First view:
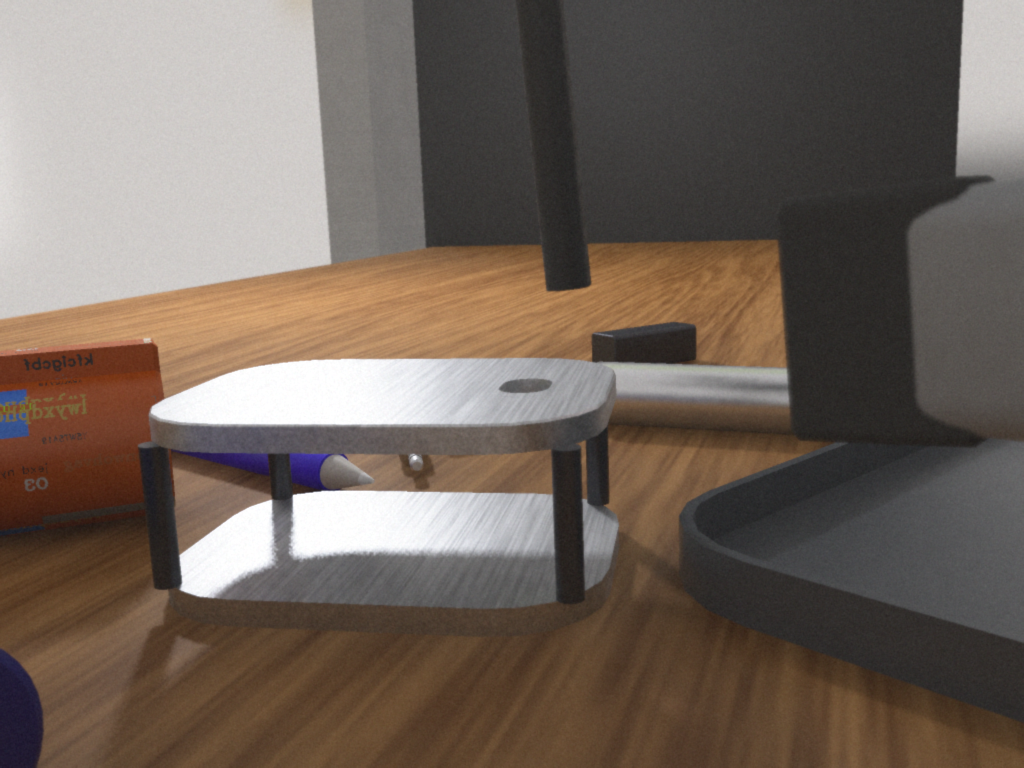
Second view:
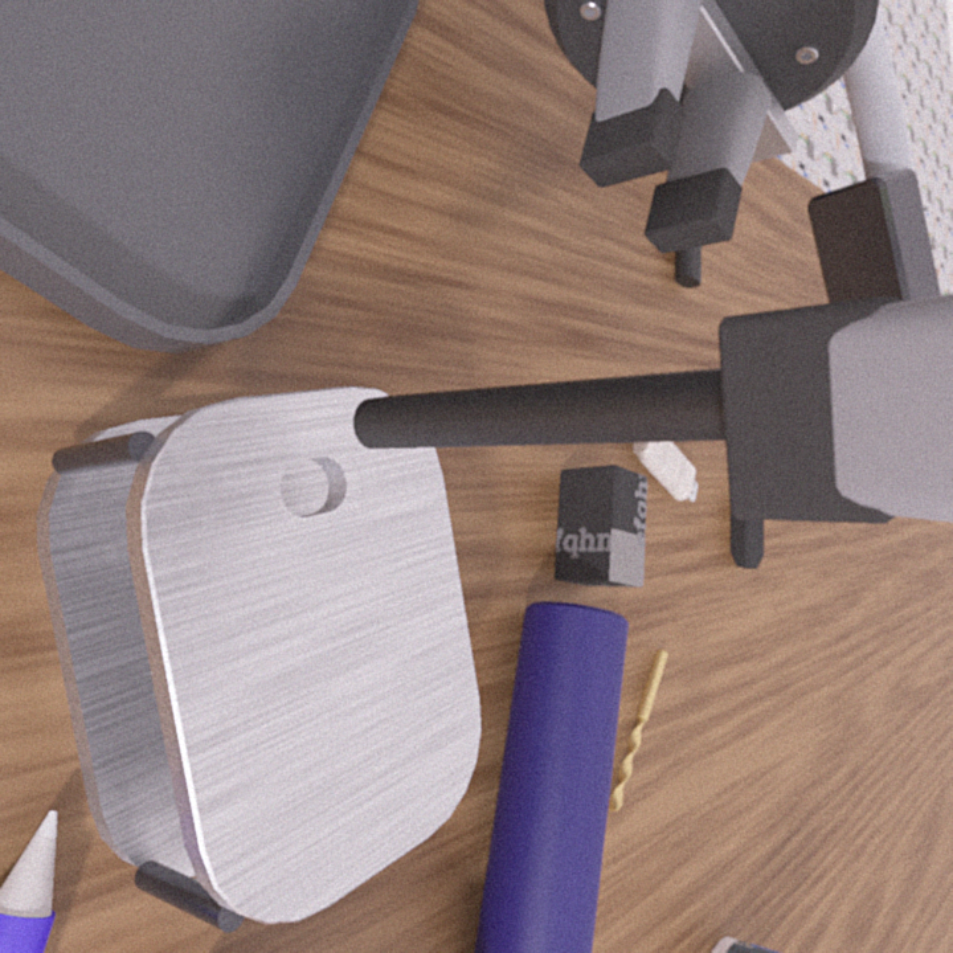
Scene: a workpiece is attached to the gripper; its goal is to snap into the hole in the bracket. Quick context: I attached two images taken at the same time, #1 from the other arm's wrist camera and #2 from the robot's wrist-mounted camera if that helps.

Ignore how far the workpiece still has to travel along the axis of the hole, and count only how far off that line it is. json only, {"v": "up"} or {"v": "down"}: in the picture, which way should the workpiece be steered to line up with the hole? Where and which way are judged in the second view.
{"v": "down"}
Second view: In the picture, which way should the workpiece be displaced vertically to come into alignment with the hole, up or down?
Down
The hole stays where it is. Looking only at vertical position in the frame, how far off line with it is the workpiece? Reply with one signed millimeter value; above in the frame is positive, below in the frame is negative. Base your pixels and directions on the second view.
+8.9 mm
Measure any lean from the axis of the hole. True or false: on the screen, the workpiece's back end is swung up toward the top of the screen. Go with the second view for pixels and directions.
False
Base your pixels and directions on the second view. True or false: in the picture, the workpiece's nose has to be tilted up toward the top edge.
False
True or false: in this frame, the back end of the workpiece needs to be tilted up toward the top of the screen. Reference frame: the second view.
True
